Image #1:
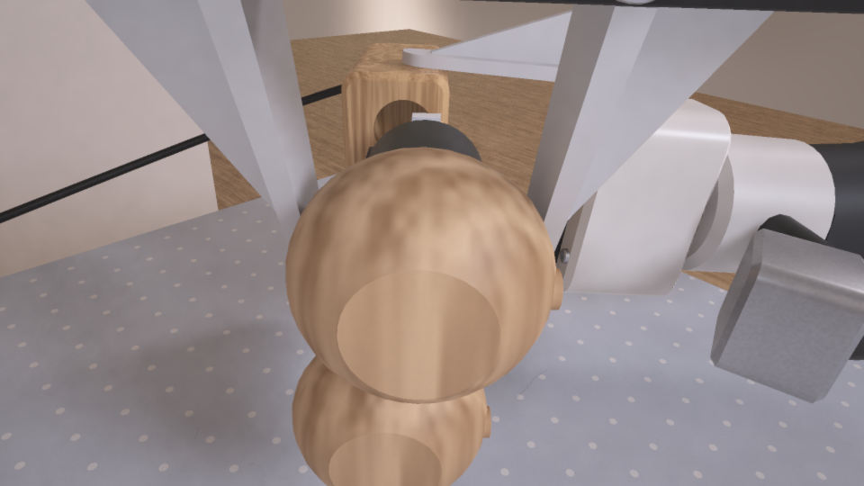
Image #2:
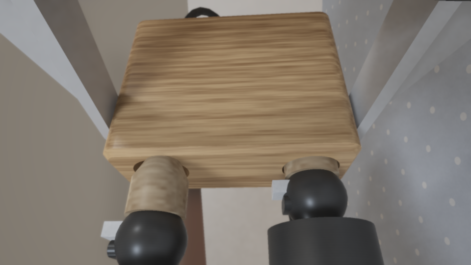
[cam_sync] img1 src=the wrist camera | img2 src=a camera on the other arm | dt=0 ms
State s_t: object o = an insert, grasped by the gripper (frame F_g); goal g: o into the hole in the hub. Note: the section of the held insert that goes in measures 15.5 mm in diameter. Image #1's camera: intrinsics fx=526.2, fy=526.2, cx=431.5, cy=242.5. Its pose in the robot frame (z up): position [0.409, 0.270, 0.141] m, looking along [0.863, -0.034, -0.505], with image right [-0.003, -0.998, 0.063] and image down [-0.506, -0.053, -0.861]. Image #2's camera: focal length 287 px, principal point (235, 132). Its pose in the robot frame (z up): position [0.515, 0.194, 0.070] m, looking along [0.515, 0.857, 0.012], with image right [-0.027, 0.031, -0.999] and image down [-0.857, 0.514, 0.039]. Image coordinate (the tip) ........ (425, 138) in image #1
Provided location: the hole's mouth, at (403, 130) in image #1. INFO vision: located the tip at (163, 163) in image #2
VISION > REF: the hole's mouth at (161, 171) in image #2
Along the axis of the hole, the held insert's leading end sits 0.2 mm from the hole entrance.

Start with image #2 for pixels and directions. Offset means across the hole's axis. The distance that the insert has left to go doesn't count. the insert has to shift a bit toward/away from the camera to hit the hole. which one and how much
away, 7 mm

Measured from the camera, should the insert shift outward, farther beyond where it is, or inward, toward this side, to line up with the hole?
Outward

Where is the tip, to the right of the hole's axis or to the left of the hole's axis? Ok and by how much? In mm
0 mm
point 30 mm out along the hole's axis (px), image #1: (398, 168)
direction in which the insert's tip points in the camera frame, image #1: [0.00, -0.48, 0.88]
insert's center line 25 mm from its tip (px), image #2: (149, 258)
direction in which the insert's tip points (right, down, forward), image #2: [0.00, -0.86, 0.51]
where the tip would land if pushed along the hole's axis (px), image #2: (163, 162)
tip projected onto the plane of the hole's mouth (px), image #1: (426, 138)

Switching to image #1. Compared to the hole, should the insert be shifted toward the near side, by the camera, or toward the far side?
Toward the near side, 2 mm.

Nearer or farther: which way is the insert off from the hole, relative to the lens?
Farther
